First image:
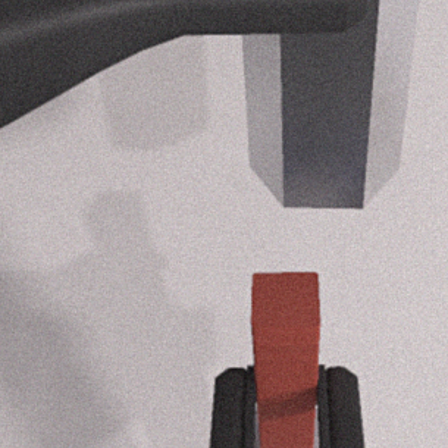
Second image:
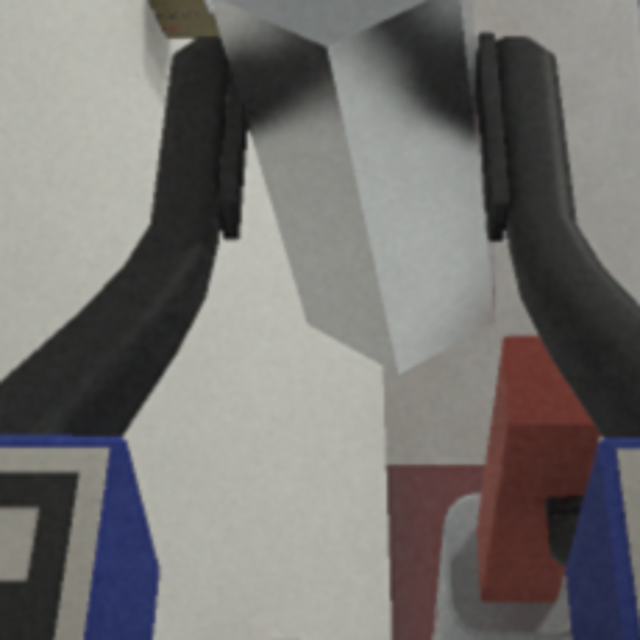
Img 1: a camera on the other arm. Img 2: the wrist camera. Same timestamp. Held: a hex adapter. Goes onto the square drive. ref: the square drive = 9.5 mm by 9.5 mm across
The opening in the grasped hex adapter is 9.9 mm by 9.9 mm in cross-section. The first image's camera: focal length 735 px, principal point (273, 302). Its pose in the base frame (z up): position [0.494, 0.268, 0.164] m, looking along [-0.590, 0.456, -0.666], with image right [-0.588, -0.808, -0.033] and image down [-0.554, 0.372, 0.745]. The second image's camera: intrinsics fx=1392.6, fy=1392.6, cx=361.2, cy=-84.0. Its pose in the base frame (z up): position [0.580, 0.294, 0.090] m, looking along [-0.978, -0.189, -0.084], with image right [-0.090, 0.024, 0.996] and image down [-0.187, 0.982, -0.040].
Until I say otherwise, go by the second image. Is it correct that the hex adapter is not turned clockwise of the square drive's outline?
No

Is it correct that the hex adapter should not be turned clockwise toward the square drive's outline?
Yes

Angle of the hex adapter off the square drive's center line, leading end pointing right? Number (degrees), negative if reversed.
7

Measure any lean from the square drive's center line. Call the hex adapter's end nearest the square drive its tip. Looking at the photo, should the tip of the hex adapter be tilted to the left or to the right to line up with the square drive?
To the left.

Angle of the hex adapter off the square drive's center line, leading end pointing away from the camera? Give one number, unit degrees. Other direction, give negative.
2

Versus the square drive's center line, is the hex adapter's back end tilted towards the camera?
Yes

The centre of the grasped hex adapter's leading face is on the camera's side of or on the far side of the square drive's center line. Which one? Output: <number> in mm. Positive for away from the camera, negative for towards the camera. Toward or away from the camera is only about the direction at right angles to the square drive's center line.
3.1

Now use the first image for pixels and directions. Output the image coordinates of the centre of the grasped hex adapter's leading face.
(323, 169)

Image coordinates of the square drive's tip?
(285, 298)

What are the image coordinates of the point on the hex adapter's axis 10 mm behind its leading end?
(325, 105)

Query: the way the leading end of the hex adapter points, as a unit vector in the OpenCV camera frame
[0.03, 0.69, 0.72]

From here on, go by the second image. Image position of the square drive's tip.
(552, 379)

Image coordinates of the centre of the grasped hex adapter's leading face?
(403, 276)

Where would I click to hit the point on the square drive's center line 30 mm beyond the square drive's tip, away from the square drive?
(586, 207)

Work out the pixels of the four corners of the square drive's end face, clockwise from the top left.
(501, 335), (594, 336), (605, 425), (508, 424)

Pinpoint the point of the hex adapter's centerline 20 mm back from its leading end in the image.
(379, 156)

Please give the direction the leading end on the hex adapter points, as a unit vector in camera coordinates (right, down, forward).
[0.12, 0.71, 0.70]

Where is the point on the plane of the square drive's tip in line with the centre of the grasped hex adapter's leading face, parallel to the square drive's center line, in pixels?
(401, 328)

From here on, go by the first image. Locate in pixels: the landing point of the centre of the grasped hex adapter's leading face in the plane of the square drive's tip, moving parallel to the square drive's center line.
(321, 218)
